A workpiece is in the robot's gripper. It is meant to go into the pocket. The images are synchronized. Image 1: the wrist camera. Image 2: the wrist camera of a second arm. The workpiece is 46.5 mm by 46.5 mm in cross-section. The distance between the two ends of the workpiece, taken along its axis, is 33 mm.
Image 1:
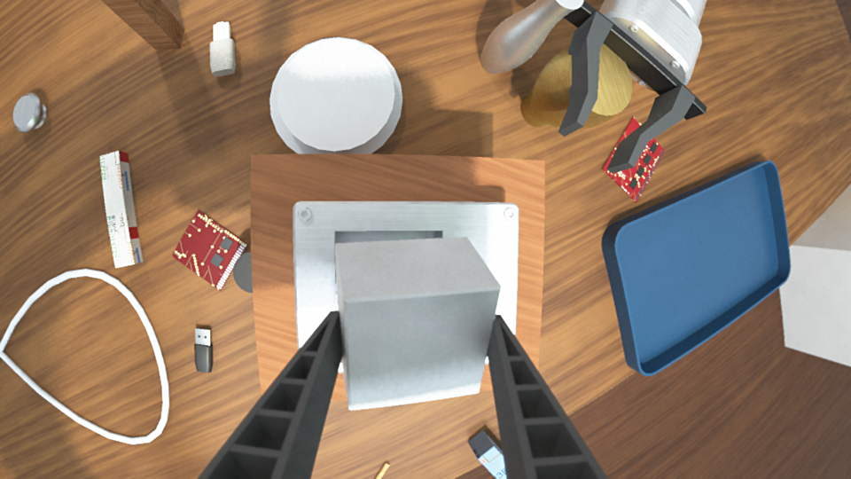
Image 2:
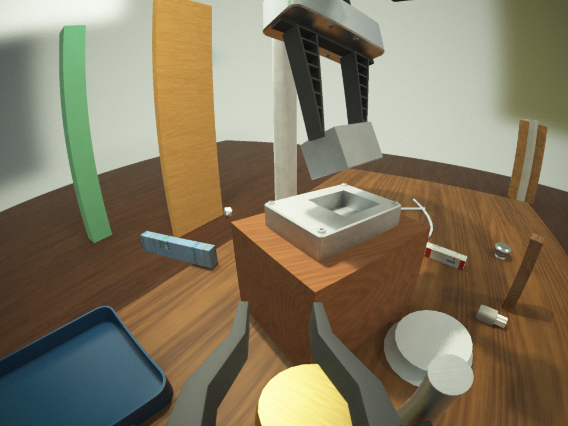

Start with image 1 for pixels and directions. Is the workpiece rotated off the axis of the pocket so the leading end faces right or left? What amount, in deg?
4.5° left
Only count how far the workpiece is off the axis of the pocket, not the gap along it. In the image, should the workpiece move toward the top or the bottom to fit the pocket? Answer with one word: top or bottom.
bottom
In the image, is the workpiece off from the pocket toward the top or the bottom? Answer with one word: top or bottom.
top
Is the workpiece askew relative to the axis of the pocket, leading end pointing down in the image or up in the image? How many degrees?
24.2° up
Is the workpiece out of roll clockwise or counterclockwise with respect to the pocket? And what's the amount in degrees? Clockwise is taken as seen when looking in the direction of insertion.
1.1° counterclockwise
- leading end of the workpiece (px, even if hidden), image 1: [399, 294]
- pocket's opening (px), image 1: [389, 284]
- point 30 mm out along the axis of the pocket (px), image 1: [398, 298]
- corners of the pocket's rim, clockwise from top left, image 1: [334, 231], [442, 230], [441, 334], [337, 338]
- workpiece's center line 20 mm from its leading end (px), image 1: [411, 328]
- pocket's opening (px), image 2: [344, 201]
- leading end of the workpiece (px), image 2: [347, 168]
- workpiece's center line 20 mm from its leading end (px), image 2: [340, 146]
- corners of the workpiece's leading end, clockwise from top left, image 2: [312, 179], [346, 168], [381, 158], [348, 168]
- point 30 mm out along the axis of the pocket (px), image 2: [346, 169]
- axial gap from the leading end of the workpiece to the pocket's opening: 31.2 mm
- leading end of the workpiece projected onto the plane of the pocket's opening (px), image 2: [345, 202]
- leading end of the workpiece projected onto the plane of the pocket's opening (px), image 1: [390, 281]
